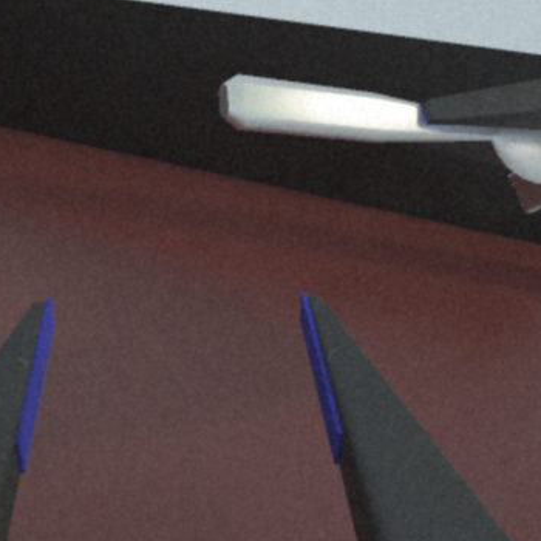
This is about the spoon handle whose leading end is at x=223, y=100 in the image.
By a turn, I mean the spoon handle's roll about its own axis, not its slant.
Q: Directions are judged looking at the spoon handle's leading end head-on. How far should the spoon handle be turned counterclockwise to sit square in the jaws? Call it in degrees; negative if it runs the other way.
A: 15
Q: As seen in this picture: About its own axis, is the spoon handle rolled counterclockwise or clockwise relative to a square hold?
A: clockwise
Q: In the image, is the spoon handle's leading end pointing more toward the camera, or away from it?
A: toward
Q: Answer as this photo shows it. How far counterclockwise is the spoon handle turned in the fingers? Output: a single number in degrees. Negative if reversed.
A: -15
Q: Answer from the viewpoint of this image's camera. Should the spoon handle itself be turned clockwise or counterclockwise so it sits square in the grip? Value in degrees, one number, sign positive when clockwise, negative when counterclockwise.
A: -15
